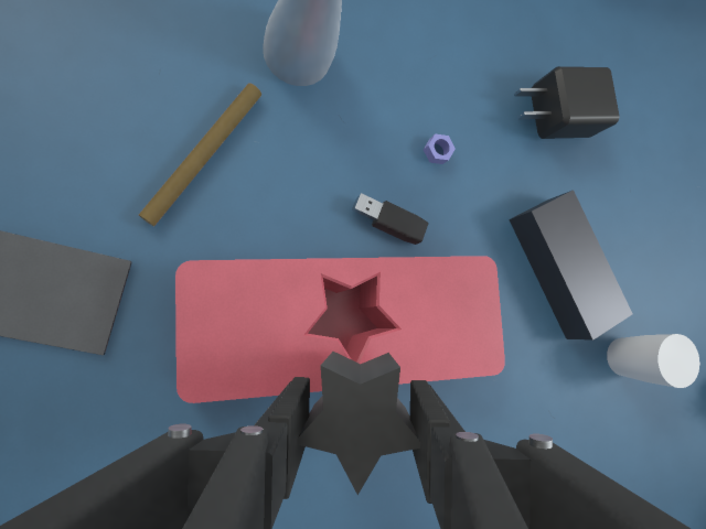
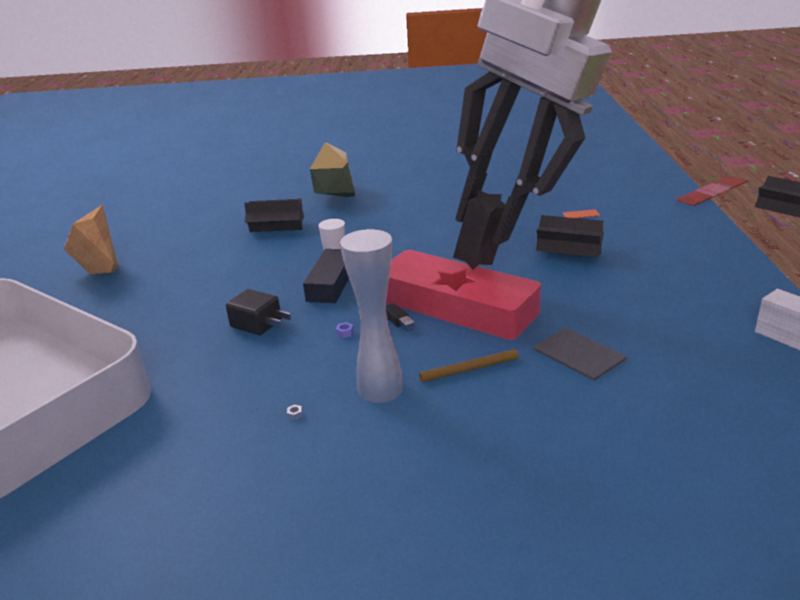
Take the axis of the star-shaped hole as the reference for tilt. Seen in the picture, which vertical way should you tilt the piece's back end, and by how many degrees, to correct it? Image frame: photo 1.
Up, 4°
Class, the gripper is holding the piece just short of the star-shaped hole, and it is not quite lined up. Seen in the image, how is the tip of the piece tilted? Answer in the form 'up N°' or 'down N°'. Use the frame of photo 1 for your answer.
up 4°
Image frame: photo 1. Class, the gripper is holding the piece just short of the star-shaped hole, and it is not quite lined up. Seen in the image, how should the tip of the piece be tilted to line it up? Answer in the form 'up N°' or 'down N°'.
down 4°
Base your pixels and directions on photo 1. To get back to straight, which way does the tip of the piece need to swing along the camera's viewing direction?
Toward the camera
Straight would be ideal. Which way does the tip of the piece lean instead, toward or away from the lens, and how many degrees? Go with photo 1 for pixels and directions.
Away from the lens, 16°
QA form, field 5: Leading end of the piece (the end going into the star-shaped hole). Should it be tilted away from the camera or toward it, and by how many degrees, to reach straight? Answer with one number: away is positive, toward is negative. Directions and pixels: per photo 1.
-16°
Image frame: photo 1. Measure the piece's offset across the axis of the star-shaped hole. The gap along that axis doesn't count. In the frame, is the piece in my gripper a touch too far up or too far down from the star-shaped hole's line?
down
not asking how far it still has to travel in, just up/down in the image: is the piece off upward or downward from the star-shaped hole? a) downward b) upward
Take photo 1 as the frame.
a
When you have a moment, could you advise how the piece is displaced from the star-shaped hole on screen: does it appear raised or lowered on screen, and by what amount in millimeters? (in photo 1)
Lowered, 29 mm
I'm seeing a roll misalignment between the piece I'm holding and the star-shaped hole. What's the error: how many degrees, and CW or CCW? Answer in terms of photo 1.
4° CW
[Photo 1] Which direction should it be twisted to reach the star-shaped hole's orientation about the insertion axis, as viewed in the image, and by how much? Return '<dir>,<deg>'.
counterclockwise,4
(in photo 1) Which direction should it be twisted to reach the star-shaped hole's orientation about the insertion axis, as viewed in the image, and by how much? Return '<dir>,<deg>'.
counterclockwise,4
